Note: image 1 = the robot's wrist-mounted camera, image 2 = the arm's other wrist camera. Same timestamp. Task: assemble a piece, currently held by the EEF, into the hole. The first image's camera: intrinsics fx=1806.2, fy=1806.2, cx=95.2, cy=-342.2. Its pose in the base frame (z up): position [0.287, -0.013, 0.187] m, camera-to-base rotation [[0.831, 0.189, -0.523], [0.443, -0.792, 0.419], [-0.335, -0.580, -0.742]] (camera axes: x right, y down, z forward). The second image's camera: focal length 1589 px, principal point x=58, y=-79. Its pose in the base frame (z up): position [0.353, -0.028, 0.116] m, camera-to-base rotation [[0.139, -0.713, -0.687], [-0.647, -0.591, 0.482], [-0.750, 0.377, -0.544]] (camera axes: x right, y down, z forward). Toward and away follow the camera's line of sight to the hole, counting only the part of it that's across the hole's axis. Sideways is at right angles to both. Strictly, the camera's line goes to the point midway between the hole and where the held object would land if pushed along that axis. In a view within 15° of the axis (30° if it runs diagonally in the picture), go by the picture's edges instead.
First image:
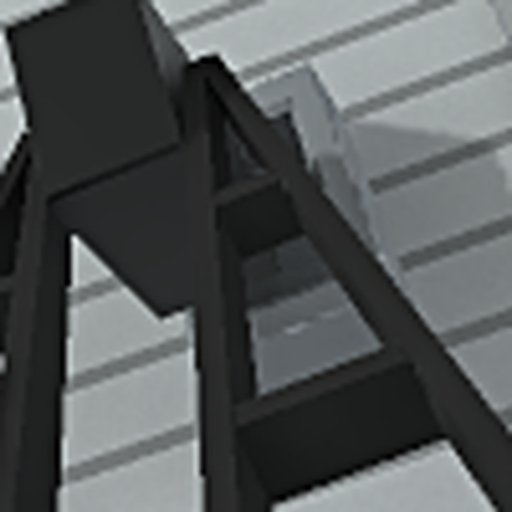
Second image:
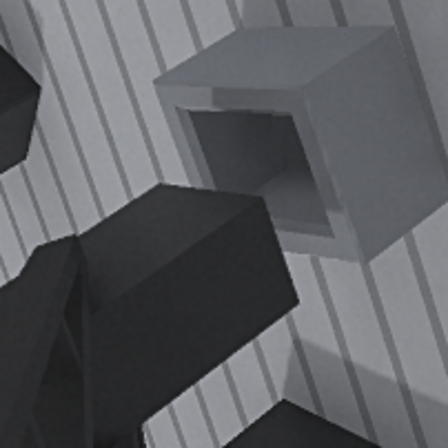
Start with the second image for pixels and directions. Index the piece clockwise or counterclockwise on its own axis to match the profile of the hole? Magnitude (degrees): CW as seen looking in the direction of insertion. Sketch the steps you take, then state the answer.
Across its tip, its midline runs from x=213, y=191 to x=246, y=286
Matched to the hole, that would run from x=212, y=191 to x=247, y=286
So it's rolled about 1° clockwise
So: Counterclockwise, 1°
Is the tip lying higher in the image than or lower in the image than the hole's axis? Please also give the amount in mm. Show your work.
Tip at x=230, y=239, hole at x=251, y=169
Gap along the axis ≈ 6.9 mm
Pushed straight in, it lands at x=273, y=208
Its miss has a component of 44.5 px down in the image
Scale that way ≈ 9.32 px/mm
Offset = 44.5 / 9.32 = 4.8 mm
So: Lower, 4.8 mm
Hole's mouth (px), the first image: x=256, y=208
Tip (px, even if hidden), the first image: x=197, y=214
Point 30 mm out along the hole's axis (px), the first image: x=164, y=87
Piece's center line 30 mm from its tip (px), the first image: x=93, y=89
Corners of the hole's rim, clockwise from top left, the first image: x=172, y=155, x=287, y=107, x=346, y=266, x=223, y=316
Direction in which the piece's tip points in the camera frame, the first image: [0.33, 0.58, 0.74]
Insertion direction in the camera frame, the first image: [0.33, 0.58, 0.74]
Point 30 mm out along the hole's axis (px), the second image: x=46, y=308
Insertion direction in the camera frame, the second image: [0.75, -0.38, 0.54]
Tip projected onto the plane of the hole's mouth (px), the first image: x=217, y=238
